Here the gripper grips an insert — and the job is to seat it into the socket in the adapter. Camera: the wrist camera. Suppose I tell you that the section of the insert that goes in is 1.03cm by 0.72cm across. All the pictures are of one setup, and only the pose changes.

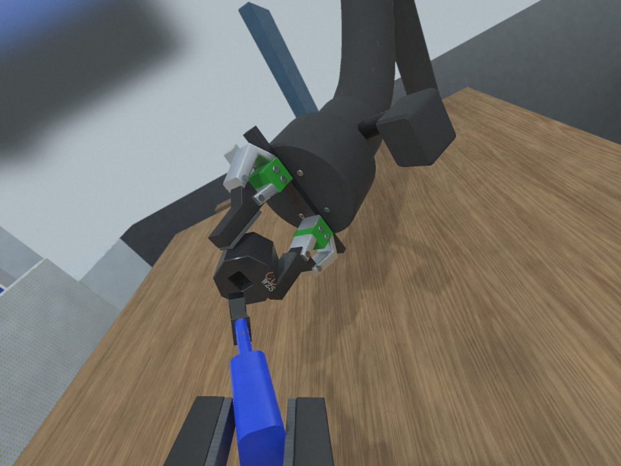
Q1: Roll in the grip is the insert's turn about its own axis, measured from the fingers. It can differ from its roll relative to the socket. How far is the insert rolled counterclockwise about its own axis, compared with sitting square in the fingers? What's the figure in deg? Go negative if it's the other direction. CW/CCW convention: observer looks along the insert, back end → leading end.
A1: 2
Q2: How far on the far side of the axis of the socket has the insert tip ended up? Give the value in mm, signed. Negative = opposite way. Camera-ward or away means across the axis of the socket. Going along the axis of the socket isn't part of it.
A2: -1.6
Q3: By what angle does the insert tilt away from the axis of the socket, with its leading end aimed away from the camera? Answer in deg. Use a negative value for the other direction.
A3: 13
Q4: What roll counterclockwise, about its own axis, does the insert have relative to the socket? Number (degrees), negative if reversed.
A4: -35
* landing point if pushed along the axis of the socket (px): [241, 279]

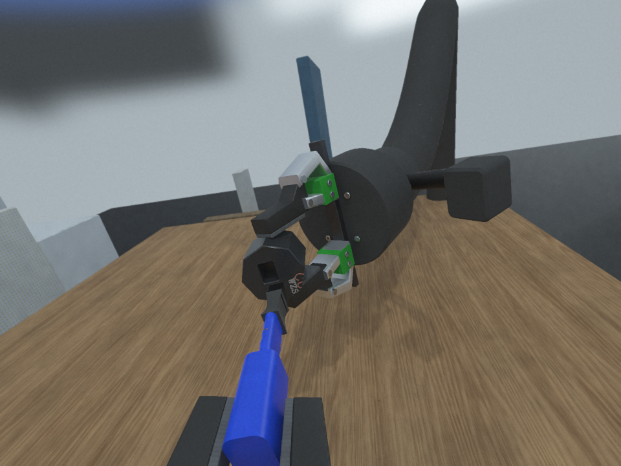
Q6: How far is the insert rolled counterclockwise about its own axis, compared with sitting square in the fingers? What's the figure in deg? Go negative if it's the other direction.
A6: 17
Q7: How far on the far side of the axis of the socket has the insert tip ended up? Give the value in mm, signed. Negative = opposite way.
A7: 3.2
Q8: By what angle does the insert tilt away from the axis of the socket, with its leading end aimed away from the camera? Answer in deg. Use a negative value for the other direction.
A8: -2
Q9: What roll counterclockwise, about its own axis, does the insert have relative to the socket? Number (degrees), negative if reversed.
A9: 0
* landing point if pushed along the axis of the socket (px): [281, 281]

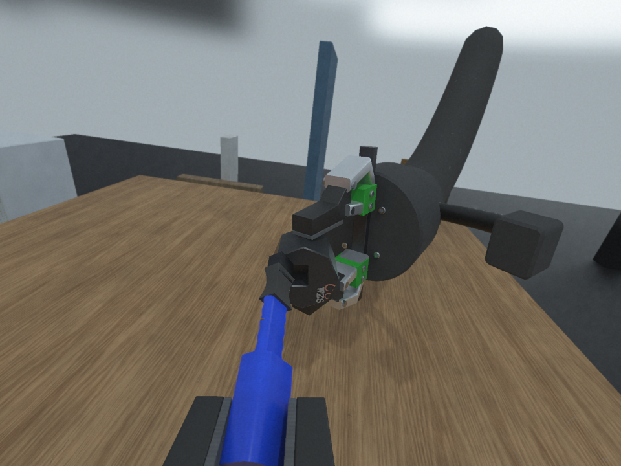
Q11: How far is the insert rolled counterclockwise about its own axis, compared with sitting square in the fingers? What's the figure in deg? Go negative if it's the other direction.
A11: 31
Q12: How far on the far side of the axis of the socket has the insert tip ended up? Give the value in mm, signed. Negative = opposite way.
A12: -9.8
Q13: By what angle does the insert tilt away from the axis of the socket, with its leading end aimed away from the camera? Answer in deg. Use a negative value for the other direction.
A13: -19
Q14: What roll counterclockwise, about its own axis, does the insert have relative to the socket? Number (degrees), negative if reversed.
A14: 31
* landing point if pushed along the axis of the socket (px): [282, 256]
